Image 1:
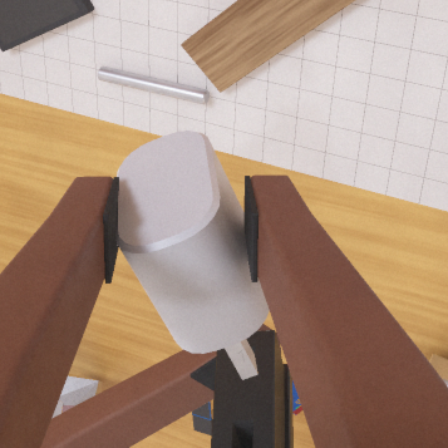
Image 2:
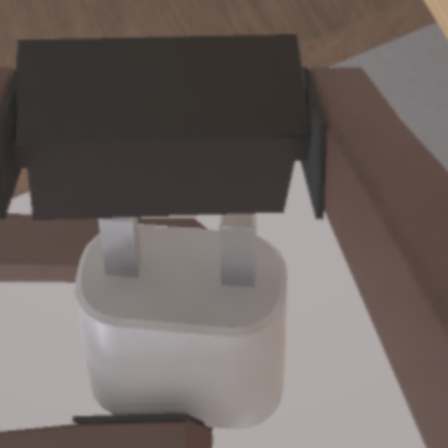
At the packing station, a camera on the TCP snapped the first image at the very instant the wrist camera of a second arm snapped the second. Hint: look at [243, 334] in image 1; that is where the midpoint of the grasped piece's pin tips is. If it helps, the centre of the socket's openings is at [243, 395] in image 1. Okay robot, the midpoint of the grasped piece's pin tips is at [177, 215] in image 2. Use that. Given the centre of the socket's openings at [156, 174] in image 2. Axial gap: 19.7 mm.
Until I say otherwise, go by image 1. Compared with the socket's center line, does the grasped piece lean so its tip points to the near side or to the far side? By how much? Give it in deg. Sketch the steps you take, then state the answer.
If it were straight, the grasped piece would be seen about 38° from end-on
It's seen about 45° from end-on
Its rear end leans 45 - 38 = 7° to the far side, so its tip points to the near side
Answer: Near side, 7 deg
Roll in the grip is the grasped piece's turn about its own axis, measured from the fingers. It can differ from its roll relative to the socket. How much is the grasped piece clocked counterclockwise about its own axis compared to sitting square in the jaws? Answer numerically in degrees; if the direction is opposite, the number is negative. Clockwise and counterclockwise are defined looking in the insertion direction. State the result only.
4
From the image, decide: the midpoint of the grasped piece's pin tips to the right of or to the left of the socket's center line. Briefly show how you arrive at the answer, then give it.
Tip at [243, 334], socket at [243, 395]
Gap along the axis ≈ 19.7 mm
Pushed straight in, it lands at [256, 379]
Its miss has a component of 16.1 px right
Scale that way ≈ 3.8 px/mm
Offset = 16.1 / 3.8 = 4.2 mm
Answer: Right
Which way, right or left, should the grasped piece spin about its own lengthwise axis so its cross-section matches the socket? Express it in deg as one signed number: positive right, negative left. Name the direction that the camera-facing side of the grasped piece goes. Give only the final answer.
-11
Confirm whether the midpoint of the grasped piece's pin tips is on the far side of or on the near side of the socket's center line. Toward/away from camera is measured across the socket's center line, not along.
Far side
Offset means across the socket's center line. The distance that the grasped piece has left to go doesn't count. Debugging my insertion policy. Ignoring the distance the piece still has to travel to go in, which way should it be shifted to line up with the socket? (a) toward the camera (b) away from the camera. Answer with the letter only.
a
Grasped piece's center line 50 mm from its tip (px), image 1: [164, 187]
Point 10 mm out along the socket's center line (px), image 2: [155, 204]
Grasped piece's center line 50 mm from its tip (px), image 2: [187, 370]
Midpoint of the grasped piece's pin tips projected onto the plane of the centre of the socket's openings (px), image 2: [182, 157]
